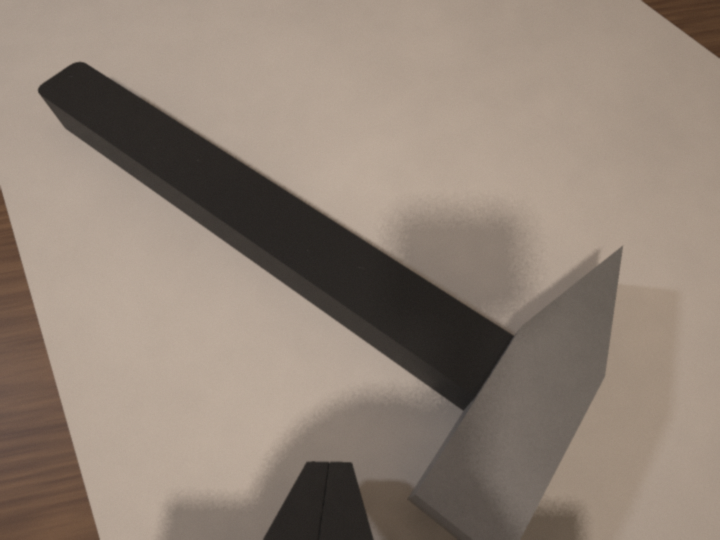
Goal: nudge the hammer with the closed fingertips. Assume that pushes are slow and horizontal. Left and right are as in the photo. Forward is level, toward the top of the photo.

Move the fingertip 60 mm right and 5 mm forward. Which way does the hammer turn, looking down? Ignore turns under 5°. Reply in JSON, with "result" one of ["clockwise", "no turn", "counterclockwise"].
{"result": "counterclockwise"}

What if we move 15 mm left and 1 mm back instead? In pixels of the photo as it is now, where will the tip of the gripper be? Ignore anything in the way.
(279, 472)

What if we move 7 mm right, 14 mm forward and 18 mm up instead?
(351, 410)

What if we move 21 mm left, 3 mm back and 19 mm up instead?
(247, 471)

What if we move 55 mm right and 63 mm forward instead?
(486, 282)
